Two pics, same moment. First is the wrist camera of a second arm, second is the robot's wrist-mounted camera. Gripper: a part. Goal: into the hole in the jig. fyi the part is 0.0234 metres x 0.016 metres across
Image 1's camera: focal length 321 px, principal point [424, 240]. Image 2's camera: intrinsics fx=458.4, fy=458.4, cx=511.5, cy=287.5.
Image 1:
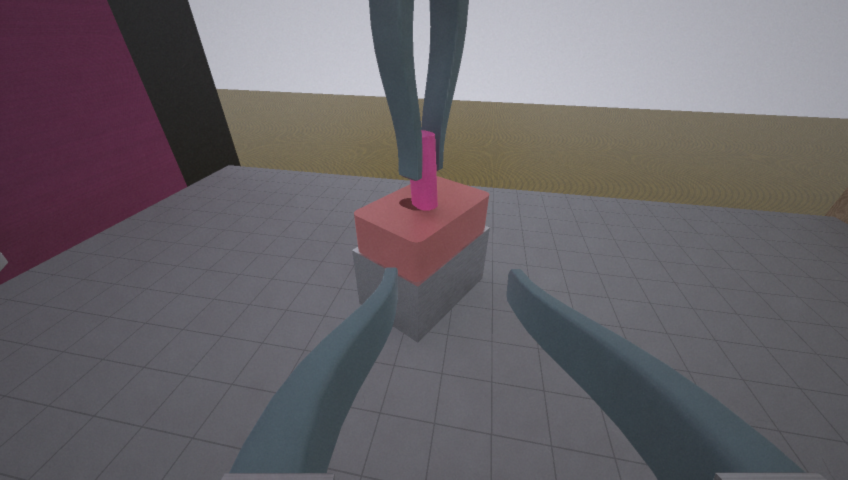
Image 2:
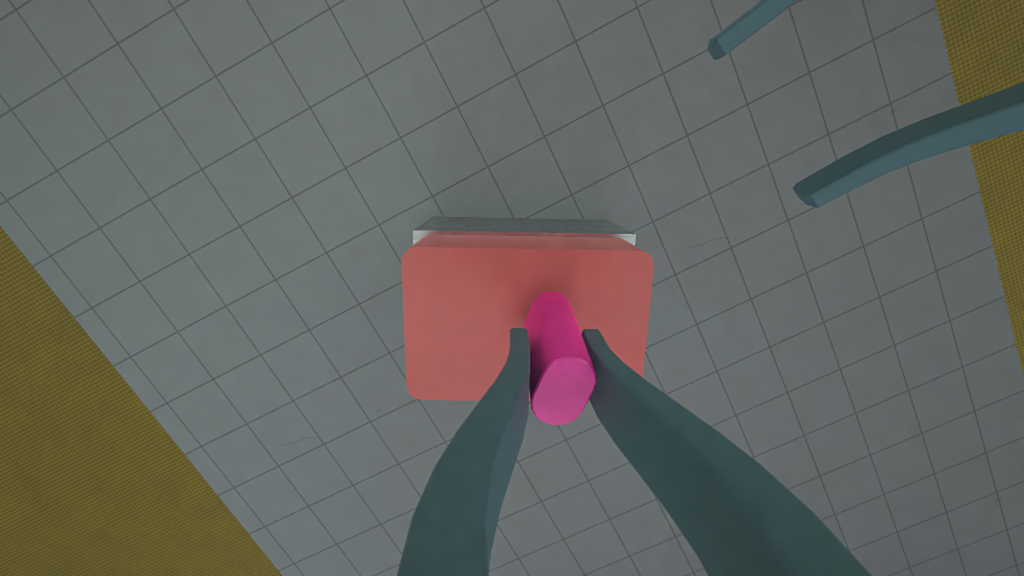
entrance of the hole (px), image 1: [413, 204]
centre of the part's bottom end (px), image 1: [424, 204]
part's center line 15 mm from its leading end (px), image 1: [423, 186]
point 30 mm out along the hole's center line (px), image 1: [412, 167]
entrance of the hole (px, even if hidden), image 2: [546, 342]
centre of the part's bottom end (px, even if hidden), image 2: [547, 318]
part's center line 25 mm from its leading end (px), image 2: [553, 347]
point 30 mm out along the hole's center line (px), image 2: [553, 374]
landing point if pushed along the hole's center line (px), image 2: [546, 315]
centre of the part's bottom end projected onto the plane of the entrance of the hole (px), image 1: [424, 208]
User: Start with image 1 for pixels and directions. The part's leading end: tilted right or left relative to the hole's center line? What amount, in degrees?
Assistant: 4.0° right
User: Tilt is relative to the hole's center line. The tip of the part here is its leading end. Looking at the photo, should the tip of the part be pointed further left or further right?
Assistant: It should be pointed further left.
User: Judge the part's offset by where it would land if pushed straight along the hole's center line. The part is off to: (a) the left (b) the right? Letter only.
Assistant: b
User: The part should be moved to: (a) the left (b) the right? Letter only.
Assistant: a
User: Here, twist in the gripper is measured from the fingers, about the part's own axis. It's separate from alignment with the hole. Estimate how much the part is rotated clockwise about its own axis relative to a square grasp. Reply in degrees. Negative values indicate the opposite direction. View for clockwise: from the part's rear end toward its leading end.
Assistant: 20.6
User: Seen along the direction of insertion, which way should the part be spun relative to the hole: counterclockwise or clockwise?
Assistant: It should be spun counterclockwise.
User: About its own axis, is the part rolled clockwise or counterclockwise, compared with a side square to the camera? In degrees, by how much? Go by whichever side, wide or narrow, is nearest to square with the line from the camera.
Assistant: 29.4° counterclockwise
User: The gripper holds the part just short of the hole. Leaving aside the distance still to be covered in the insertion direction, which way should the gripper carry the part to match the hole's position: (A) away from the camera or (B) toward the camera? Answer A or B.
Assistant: A
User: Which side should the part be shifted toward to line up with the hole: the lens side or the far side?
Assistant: the far side
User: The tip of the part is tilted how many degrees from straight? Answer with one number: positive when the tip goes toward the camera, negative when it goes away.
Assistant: +3.3°
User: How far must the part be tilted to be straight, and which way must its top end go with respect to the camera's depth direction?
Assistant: 3.3 degrees, top end toward the camera
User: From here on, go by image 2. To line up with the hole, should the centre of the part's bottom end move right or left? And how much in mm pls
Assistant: 3 mm left
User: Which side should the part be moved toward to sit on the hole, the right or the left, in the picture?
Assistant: left
